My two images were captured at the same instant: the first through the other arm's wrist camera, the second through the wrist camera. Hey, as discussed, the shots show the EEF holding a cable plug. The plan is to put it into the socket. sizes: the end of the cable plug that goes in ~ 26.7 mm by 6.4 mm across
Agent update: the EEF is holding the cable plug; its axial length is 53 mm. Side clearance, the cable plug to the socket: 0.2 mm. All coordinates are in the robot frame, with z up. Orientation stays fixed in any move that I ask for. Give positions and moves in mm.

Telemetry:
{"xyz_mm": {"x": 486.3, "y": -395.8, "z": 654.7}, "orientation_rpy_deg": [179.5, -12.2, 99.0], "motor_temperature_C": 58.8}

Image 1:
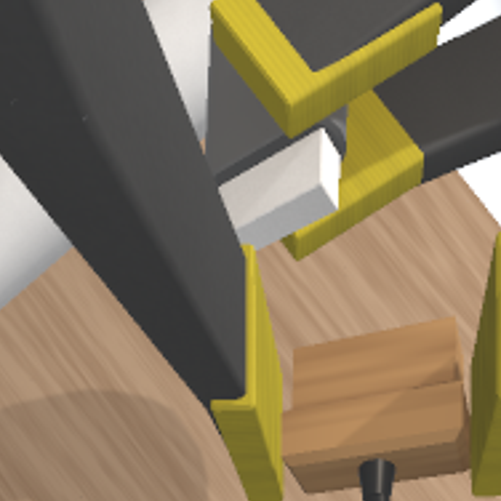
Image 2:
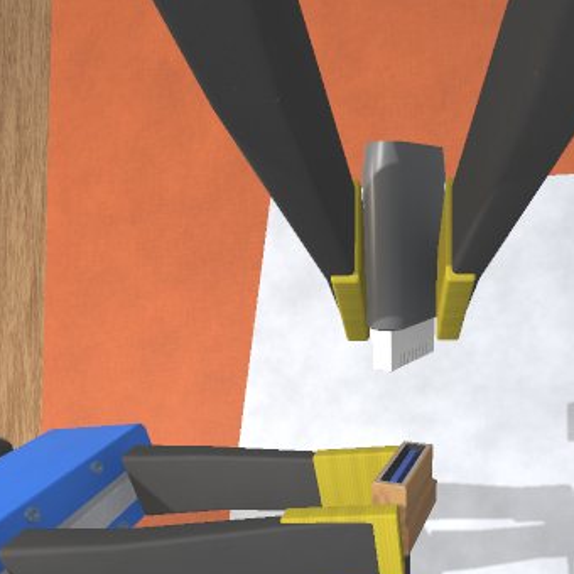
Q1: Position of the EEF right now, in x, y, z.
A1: {"x": 486.3, "y": -395.8, "z": 654.7}
